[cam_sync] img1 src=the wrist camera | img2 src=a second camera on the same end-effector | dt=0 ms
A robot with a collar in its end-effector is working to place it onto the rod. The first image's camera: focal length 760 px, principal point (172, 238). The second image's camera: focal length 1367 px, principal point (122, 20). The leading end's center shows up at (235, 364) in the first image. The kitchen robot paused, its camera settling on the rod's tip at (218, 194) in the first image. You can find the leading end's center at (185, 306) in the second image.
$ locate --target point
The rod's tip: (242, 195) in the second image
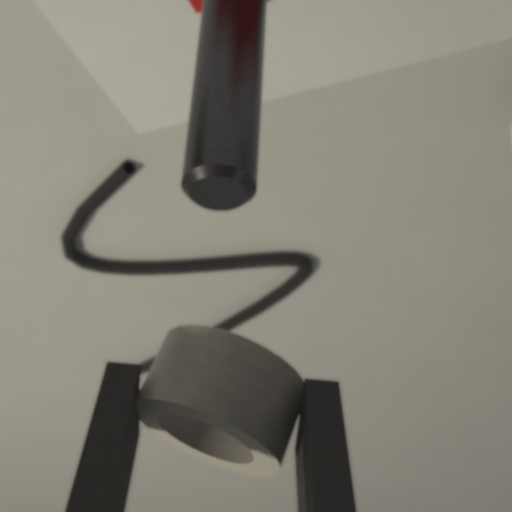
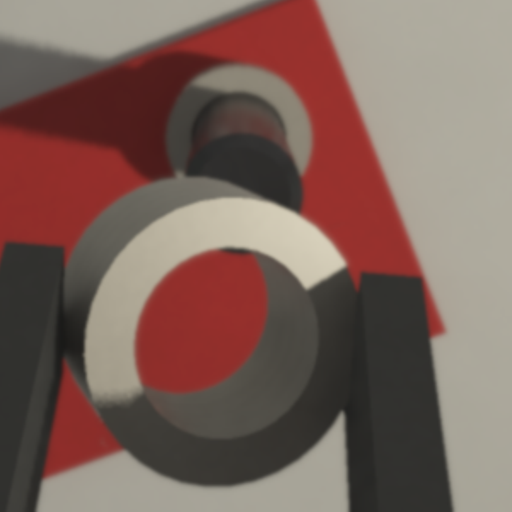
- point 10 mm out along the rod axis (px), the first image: (213, 249)
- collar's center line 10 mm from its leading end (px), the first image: (206, 435)
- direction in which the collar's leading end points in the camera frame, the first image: [0.40, -0.79, 0.47]
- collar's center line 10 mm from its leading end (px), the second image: (225, 341)
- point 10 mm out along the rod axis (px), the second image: (243, 212)
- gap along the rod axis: 30 mm
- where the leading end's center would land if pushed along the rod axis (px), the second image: (195, 236)
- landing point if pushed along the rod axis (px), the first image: (246, 179)
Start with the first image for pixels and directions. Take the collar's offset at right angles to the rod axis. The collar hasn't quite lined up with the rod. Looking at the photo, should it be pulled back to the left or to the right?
It should be pulled back to the left.
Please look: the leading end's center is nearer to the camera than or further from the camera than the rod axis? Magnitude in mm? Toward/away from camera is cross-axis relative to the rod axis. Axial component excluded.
4 mm nearer
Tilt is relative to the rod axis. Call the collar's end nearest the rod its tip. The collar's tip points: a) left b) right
b
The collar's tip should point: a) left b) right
a
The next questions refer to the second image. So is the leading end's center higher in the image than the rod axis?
no
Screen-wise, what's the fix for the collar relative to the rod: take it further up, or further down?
Take it further up on the screen.
